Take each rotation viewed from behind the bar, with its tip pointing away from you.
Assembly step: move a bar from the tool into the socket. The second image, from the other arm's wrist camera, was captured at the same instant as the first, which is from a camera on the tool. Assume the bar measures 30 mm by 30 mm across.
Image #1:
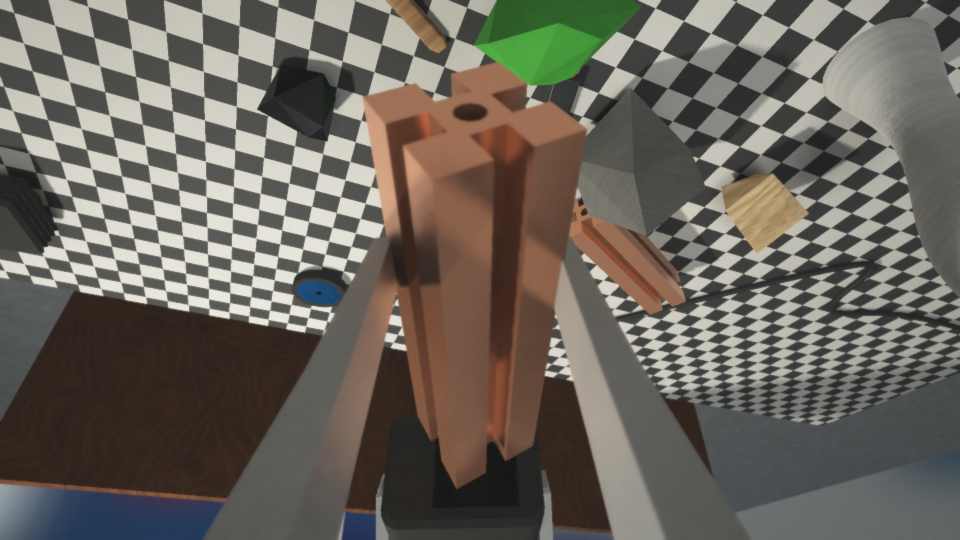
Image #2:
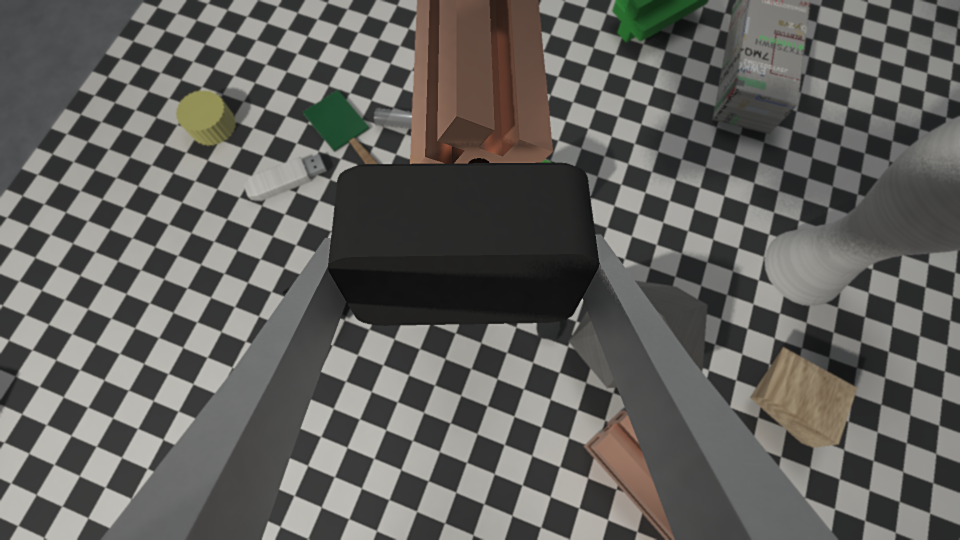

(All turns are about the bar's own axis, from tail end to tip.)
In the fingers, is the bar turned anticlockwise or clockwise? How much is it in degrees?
anticlockwise, 29 degrees
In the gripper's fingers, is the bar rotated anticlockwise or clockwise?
anticlockwise
